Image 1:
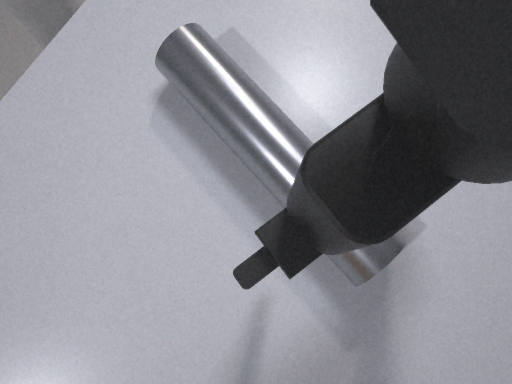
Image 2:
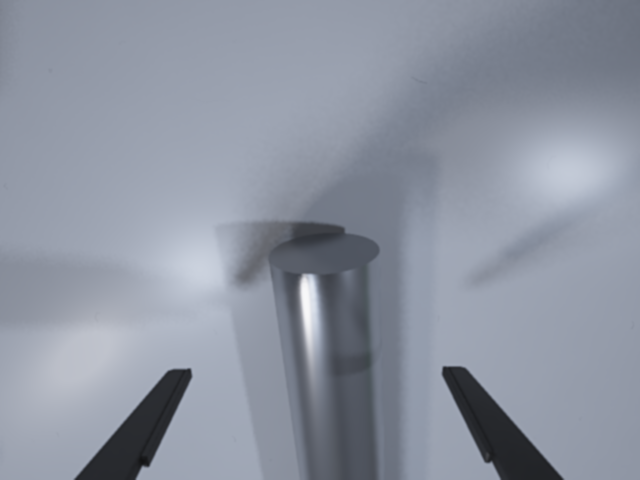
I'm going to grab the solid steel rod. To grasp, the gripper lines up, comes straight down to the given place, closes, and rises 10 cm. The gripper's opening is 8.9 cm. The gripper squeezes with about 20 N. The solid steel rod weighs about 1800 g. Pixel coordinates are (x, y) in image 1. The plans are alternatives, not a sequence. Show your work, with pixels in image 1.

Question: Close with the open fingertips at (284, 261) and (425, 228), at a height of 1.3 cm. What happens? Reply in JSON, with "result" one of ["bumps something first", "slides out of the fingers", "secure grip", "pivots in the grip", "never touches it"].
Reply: Way in: clear.
The fingers overlap it by 2.7 cm from their tips.
Width at the pads: 4.7 cm
Once gripped, the pads press on it about 30° from head-on.
Weight: about 1800 g
Center of mass: (274, 149), 7.7 cm horizontally from the middle of where it's gripped
That's more twist than the pads can resist.
Answer: {"result": "pivots in the grip"}

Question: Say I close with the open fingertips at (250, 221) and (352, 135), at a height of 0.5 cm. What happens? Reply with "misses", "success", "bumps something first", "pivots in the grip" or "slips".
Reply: Way in: clear.
The fingers overlap it by 3.5 cm from their tips.
Width at the pads: 3.9 cm
Once gripped, the pads press on it head-on.
Weight: about 1800 g
Center of mass: (274, 149), 2.3 cm horizontally from the middle of where it's gripped
That's more twist than the pads can resist.
Answer: pivots in the grip
